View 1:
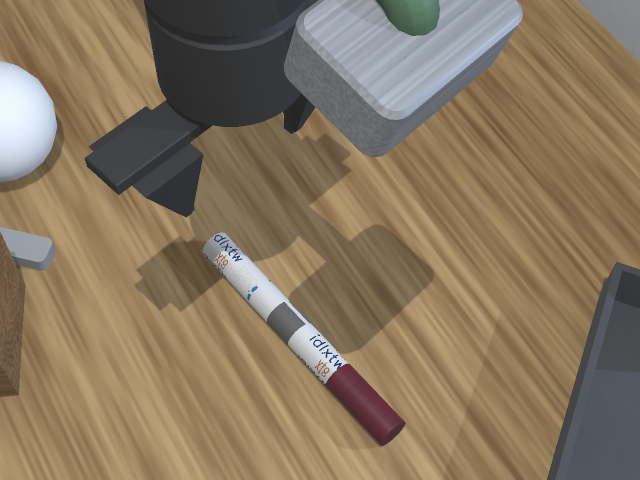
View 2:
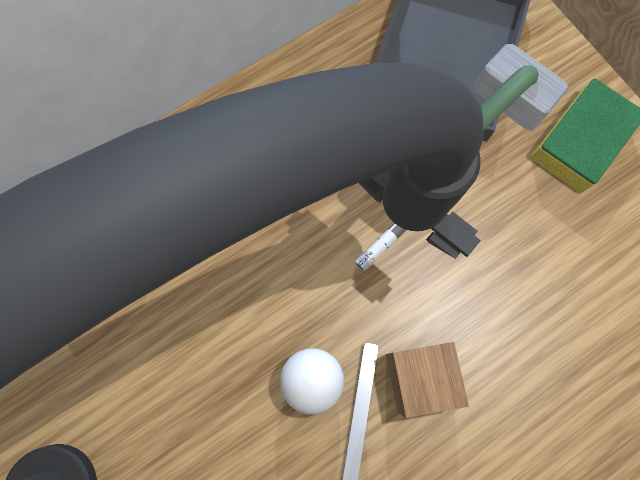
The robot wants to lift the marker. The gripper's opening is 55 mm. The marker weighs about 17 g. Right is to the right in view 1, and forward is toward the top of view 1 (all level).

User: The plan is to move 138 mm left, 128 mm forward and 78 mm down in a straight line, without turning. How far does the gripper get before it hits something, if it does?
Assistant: About 163 mm
